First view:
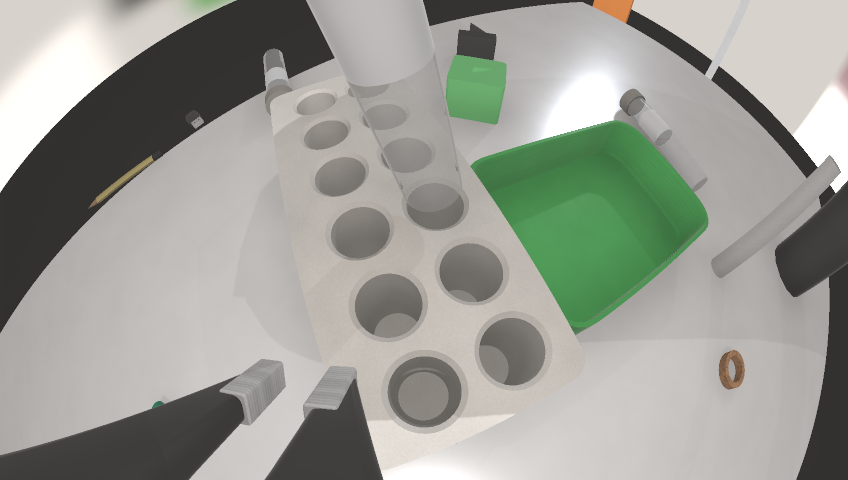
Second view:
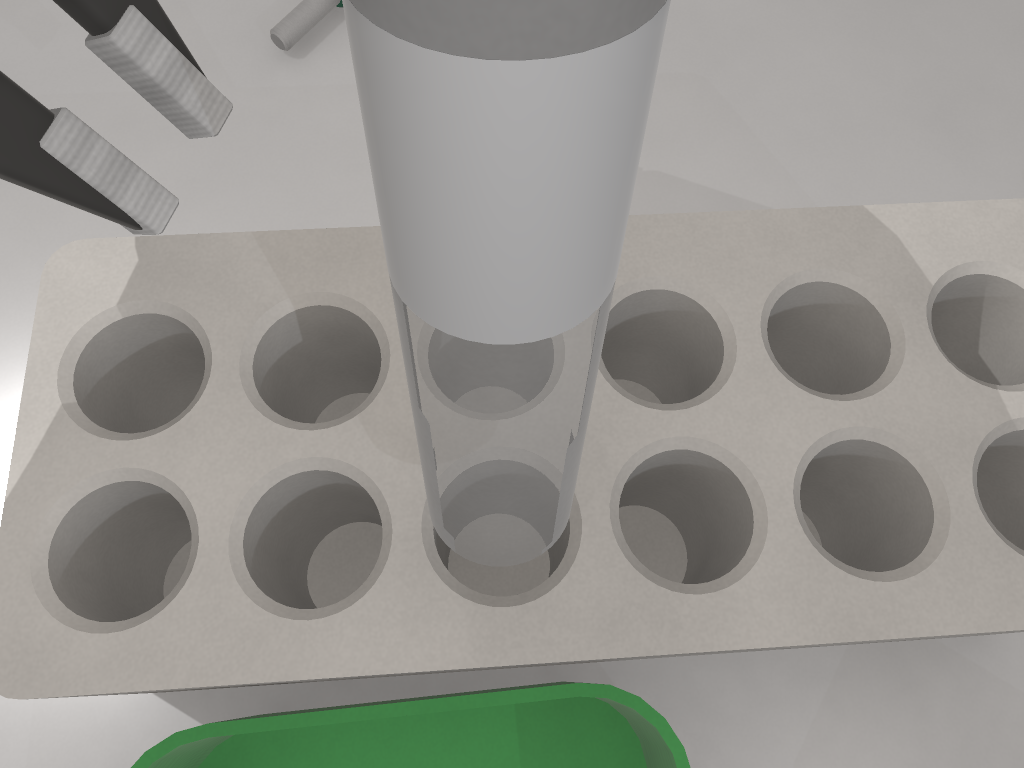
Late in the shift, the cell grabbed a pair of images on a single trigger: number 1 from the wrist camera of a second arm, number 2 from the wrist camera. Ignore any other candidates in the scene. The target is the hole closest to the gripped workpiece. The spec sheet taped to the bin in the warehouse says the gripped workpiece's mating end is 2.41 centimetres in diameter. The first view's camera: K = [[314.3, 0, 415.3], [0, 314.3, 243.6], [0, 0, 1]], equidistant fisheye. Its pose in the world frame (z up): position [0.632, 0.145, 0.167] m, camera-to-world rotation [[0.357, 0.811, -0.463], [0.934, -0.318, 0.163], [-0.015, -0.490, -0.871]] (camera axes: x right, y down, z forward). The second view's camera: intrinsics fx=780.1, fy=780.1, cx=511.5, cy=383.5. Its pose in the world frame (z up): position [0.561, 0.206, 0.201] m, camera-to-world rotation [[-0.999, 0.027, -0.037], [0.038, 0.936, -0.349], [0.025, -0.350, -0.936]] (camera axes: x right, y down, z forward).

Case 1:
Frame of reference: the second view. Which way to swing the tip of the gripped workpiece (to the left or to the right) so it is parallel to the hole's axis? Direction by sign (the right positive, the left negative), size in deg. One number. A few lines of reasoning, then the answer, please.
Tip at [500, 500]
50 mm back along its center line: [502, 314]
If it were straight, that would be at [504, 403]
The difference has a component of 2.7 px to the left
At about 8.92 px/mm, that's 2.7 / 8.92 = 0.3 mm
Its tail end leans asin(0.3 / 50) = 0° that way
Final answer: 0

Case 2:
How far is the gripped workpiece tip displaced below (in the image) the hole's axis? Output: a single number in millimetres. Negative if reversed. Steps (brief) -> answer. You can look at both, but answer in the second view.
Tip at [500, 500], hole at [501, 524]
Gap along the axis ≈ 11.4 mm
Pushed straight in, it lands at [499, 513]
Its miss has a component of 10.6 px toward the top of the picture
Scale that way ≈ 5.48 px/mm
Offset = 10.6 / 5.48 = 1.9 mm
Final answer: -1.9

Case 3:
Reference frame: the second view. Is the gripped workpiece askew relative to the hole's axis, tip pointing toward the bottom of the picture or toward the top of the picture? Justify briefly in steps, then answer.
Tip at [500, 500]
50 mm back along its center line: [502, 314]
If it were straight, that would be at [504, 403]
The difference has a component of 93.0 px toward the top of the picture
At about 8.25 px/mm, that's 93.0 / 8.25 = 11.3 mm
Its tail end leans asin(11.3 / 50) = 13° that way, so its tip points toward the bottom of the picture
Final answer: down
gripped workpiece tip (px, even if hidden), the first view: [432, 187]
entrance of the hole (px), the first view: [435, 202]
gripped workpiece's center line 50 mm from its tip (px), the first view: [398, 88]
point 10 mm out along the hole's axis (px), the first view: [436, 187]
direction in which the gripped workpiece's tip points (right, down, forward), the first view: [0.23, 0.41, 0.88]
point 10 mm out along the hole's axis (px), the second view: [502, 513]
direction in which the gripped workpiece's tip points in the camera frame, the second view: [-0.02, 0.55, 0.83]
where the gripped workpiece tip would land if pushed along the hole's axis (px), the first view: [431, 204]

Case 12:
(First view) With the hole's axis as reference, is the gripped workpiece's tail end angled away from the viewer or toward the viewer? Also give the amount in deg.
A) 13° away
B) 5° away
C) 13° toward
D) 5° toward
D

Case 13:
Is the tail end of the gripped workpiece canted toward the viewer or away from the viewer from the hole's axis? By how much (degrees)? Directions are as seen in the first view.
toward, 5°
